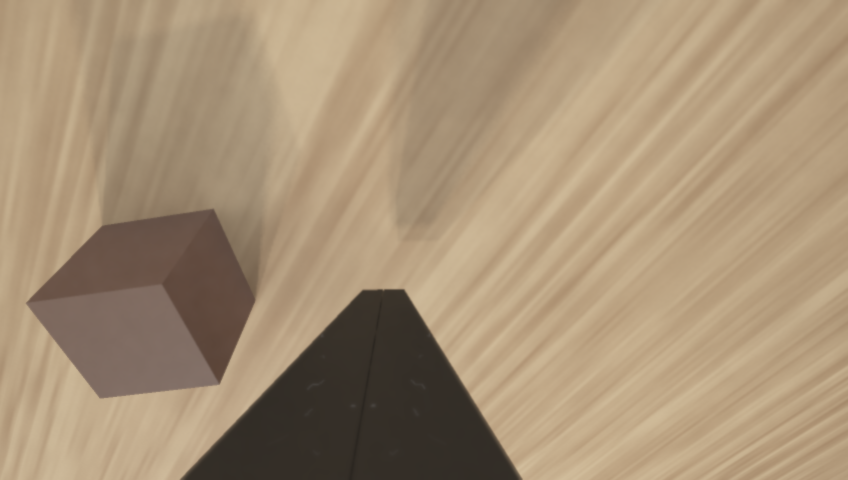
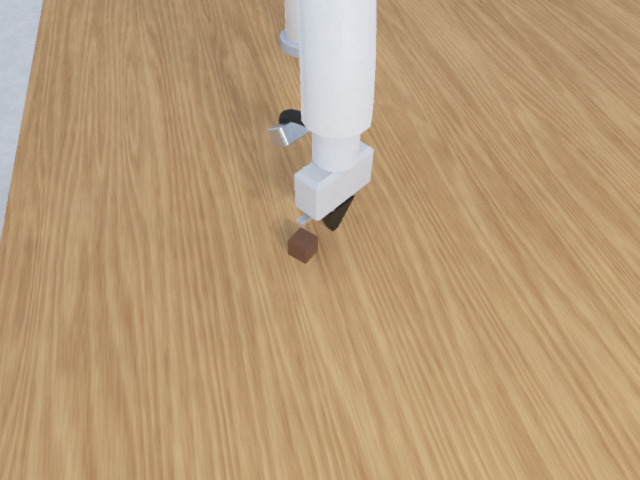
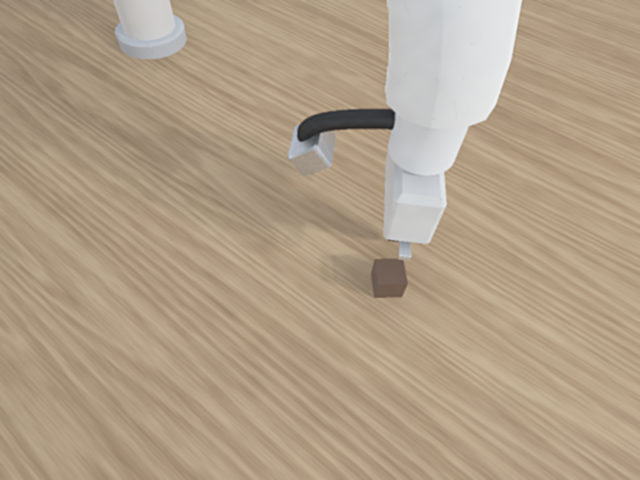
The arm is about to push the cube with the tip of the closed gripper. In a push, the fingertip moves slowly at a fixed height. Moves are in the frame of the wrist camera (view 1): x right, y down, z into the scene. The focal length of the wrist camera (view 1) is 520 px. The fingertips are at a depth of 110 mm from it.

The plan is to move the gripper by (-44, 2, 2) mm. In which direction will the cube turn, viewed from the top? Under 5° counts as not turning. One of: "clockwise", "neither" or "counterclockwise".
clockwise

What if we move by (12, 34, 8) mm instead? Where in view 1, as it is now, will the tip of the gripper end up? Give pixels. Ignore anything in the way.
(442, 452)

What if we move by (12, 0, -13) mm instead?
(446, 315)
